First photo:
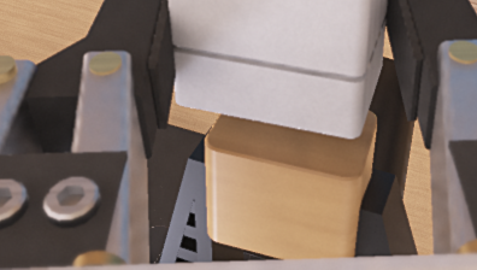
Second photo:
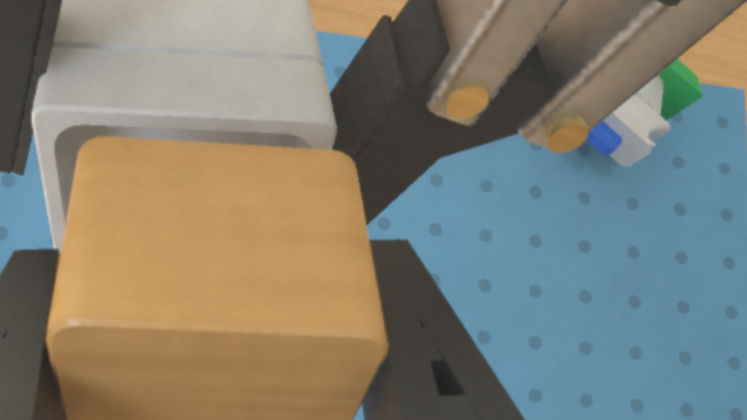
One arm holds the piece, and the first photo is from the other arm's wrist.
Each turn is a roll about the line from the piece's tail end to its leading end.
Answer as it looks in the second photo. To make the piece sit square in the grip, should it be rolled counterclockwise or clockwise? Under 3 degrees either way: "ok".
counterclockwise

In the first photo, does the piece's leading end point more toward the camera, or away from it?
toward
